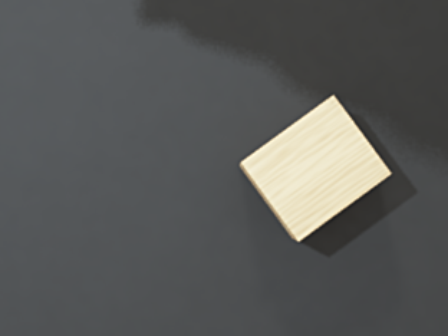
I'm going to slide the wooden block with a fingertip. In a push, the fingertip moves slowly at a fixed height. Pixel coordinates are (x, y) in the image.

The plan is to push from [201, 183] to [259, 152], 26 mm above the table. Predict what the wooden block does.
It slides, and turns clockwise by about 15° (seen from above).
